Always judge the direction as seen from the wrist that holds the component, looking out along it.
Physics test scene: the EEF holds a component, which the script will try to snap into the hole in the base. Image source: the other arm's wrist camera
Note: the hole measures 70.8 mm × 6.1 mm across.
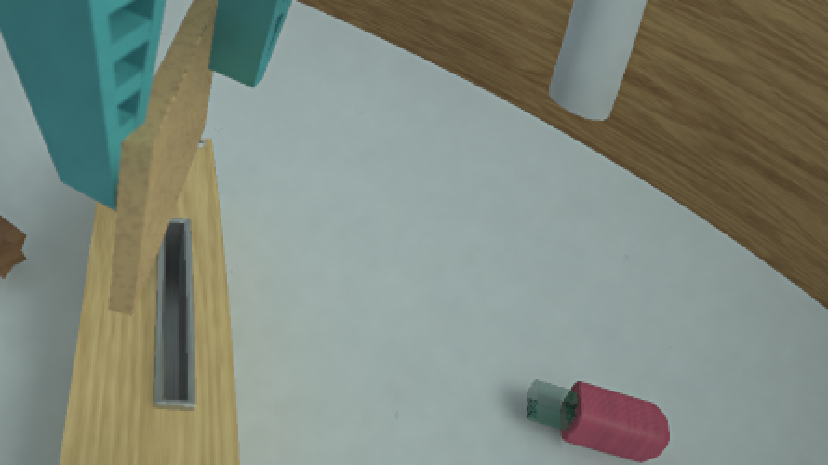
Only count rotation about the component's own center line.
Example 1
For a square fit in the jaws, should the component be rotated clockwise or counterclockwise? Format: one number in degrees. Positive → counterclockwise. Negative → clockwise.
-19
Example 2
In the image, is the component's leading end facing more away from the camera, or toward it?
Away
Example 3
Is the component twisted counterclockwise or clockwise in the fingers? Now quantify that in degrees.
19 degrees counterclockwise
